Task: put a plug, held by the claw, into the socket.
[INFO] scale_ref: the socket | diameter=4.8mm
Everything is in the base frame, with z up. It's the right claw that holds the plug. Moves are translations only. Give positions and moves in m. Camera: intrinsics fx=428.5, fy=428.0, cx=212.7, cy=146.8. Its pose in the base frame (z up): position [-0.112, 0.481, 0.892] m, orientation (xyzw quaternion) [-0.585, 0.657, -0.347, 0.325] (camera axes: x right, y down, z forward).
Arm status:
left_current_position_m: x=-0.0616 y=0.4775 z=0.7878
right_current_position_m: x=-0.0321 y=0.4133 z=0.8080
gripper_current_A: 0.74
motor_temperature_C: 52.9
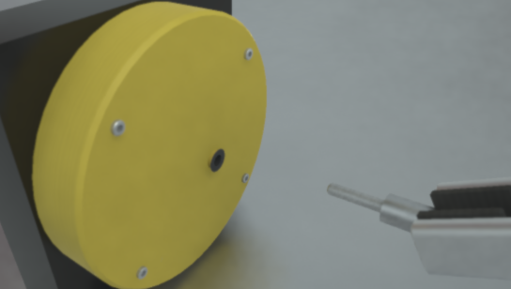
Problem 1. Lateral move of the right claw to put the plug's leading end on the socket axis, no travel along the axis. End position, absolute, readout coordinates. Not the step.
x=-0.0288 y=0.4103 z=0.7973
